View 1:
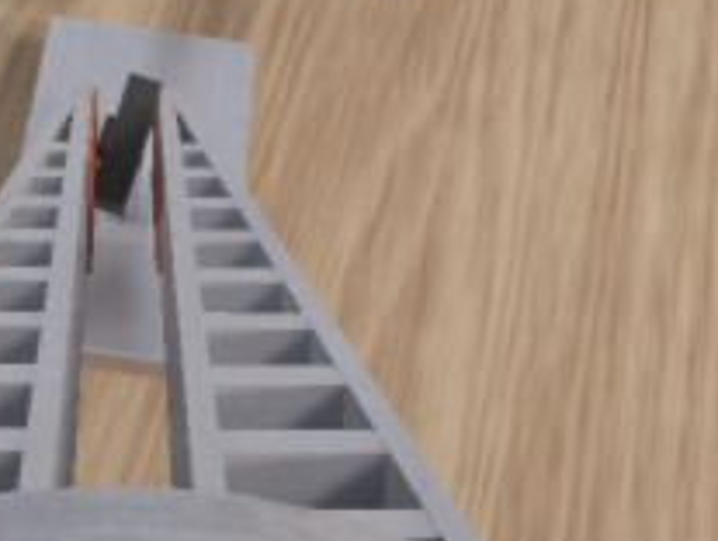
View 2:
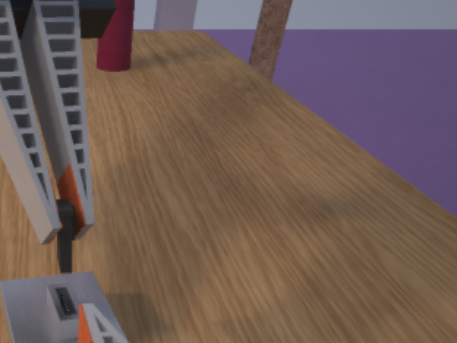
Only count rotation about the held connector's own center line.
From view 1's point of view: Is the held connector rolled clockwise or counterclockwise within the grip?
clockwise
